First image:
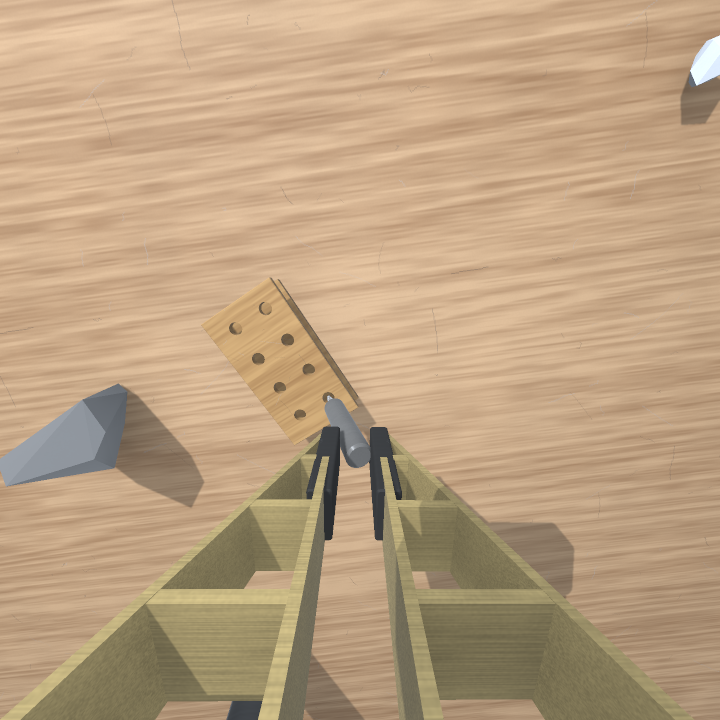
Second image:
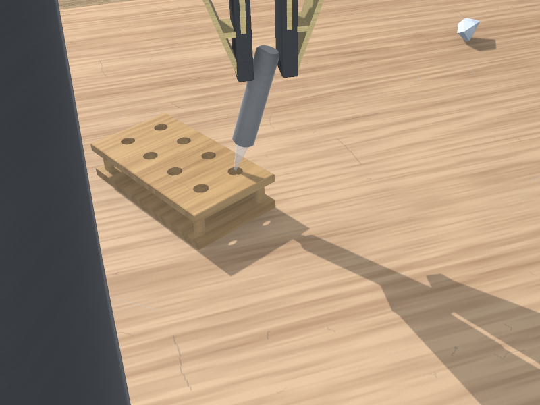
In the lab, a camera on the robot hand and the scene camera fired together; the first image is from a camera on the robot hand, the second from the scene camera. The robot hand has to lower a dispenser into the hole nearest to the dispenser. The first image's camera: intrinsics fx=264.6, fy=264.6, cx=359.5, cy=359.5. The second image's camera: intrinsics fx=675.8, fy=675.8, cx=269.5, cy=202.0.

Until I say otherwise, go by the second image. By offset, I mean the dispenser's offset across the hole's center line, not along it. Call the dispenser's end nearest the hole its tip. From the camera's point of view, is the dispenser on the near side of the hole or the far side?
The far side.

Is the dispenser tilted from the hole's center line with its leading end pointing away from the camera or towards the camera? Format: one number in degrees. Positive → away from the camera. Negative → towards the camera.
0

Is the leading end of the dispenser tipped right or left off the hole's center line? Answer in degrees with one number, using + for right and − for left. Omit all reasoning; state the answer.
-17

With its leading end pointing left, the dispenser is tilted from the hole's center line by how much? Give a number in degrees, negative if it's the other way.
17

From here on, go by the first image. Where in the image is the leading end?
[328, 396]

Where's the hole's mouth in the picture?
[328, 397]

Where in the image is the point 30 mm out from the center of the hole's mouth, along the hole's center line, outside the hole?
[322, 419]

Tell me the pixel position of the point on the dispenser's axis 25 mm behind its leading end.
[337, 414]

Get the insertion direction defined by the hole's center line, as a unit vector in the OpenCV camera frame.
[-0.01, -0.23, 0.97]

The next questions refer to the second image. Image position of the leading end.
[235, 169]

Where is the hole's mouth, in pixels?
[235, 171]

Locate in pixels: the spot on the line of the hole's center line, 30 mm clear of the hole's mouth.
[231, 117]

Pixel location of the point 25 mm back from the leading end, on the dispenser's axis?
[247, 125]

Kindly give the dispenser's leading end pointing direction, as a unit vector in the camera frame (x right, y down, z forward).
[-0.26, 0.81, 0.53]

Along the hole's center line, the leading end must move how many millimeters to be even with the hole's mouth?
0 mm

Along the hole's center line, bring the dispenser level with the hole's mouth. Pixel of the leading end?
[235, 170]

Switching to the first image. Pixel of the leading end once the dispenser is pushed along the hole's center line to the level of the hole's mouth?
[328, 396]

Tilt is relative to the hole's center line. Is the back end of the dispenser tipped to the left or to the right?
right

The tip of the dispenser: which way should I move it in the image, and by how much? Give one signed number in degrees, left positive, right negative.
-16°
